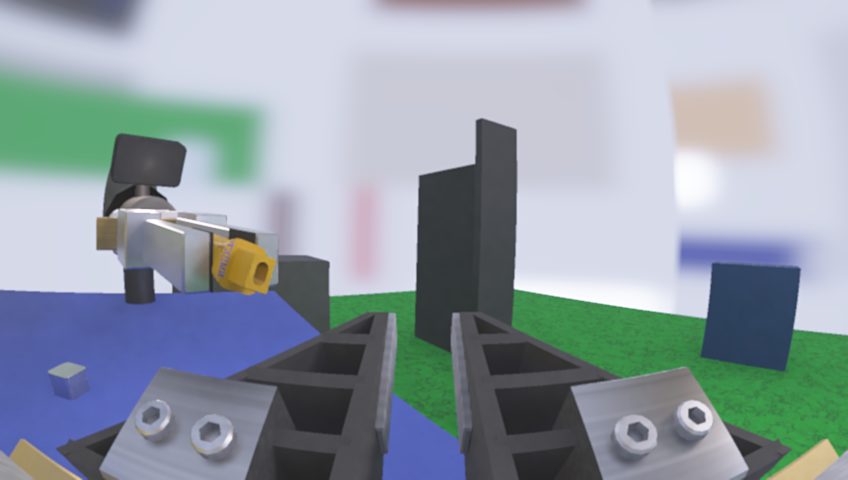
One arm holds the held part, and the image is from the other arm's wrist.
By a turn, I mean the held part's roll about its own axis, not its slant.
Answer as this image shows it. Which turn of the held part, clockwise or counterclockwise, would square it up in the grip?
Counterclockwise

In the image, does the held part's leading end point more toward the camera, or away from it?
Toward

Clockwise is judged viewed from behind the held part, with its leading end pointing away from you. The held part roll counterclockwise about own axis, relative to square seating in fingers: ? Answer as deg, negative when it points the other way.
19

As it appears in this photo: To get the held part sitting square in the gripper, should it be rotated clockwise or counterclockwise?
Counterclockwise
